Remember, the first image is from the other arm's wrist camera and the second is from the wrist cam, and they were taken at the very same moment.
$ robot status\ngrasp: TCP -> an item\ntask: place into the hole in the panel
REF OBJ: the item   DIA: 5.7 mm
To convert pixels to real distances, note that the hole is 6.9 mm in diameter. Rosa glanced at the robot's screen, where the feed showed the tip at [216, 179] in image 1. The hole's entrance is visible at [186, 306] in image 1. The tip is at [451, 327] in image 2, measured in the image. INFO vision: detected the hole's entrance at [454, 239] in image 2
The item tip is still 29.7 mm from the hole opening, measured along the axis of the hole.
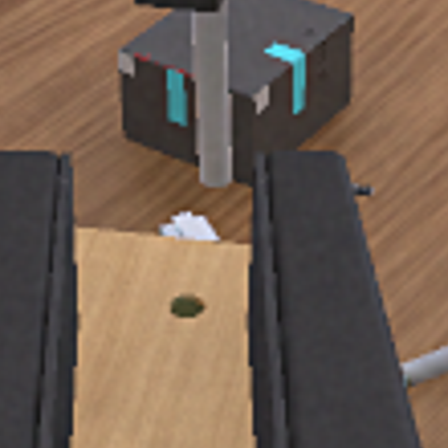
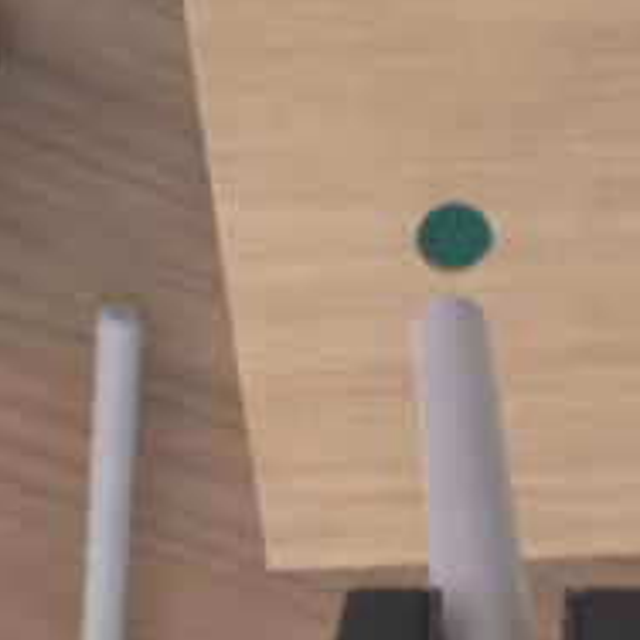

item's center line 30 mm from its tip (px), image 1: [209, 34]
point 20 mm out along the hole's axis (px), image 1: [182, 220]
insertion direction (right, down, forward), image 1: [0.05, 0.76, 0.65]
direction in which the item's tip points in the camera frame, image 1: [0.06, 0.73, 0.68]
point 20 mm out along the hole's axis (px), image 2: [454, 344]
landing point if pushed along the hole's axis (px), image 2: [452, 169]
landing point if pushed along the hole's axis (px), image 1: [220, 310]
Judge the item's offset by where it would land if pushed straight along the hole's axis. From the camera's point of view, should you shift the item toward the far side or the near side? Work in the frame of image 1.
The far side
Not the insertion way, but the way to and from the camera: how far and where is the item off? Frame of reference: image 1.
1.6 mm too close to the camera
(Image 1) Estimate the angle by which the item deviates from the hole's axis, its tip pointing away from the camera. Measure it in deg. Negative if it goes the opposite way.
+2.9
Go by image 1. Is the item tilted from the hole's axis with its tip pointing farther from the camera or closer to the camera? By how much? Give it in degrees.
farther, 2.9°
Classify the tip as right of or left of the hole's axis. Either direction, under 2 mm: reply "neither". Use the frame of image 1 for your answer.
right
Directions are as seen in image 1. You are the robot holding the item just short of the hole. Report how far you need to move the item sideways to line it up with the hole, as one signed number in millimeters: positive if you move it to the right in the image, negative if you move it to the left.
-6.2 mm
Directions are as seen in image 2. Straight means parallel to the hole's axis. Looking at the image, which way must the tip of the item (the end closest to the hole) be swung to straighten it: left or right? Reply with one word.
right
